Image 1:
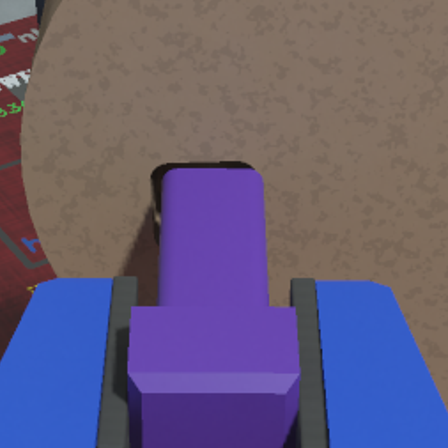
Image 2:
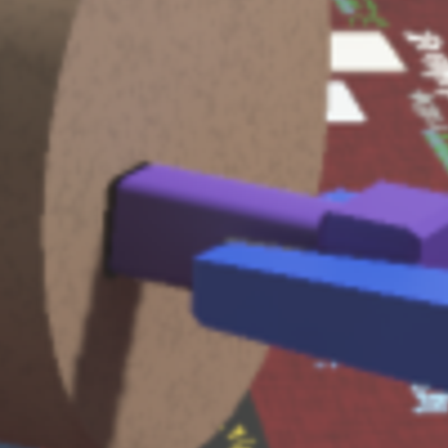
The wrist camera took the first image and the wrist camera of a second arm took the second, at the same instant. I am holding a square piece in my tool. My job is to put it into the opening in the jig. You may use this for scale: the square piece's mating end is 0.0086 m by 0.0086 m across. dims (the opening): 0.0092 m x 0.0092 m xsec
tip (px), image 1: (212, 209)
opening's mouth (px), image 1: (204, 207)
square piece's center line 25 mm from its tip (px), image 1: (212, 412)
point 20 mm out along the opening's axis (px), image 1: (202, 352)
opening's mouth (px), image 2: (128, 220)
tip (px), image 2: (135, 218)
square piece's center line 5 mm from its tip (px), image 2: (187, 229)
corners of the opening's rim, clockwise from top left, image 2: (104, 181), (152, 156), (150, 256), (102, 285)
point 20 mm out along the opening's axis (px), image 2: (339, 253)
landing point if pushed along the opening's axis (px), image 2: (131, 217)
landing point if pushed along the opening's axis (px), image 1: (212, 206)
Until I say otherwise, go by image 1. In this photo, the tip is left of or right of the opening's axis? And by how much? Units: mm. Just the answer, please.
right, 0.7 mm
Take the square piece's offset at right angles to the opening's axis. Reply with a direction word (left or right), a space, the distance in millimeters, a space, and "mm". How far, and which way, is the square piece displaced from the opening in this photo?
right 0.7 mm
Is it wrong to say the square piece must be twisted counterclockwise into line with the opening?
No
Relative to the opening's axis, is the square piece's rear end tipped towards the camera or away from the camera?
away
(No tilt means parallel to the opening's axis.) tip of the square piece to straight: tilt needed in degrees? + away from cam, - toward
+3°
